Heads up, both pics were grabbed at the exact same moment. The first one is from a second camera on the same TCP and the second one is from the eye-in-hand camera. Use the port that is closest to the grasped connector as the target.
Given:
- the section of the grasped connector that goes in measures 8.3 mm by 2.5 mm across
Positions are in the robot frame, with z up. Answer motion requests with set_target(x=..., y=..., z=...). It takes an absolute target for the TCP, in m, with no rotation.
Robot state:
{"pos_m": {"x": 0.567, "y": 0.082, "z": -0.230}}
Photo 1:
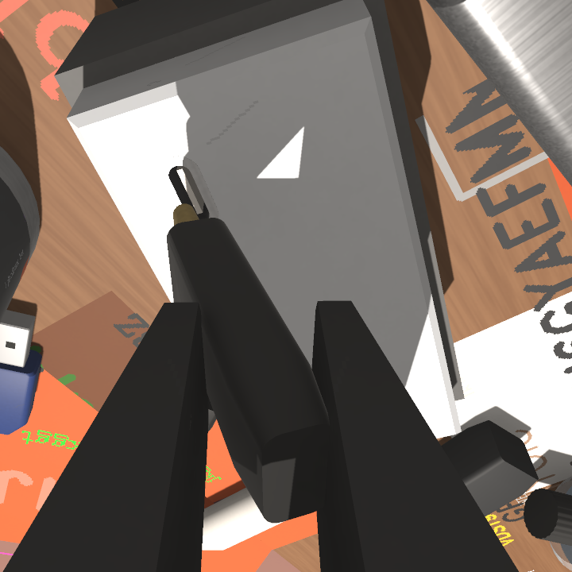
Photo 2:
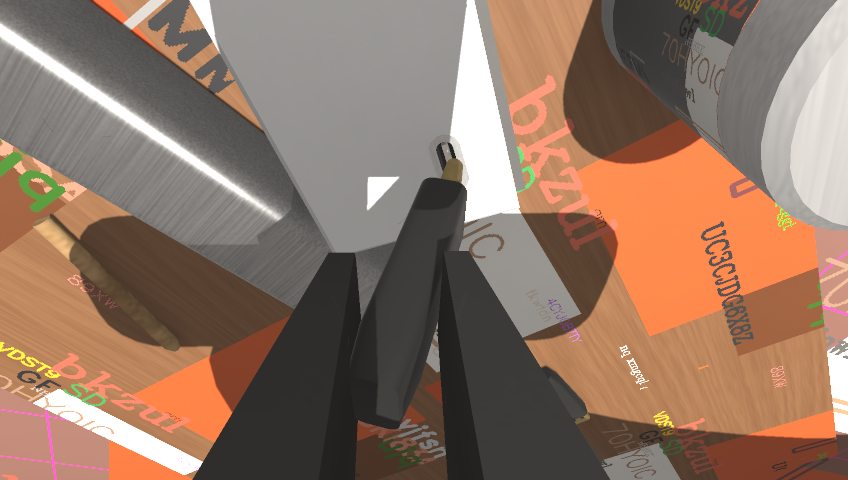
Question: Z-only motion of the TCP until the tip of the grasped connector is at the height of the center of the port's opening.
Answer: set_target(x=0.567, y=0.082, z=-0.237)
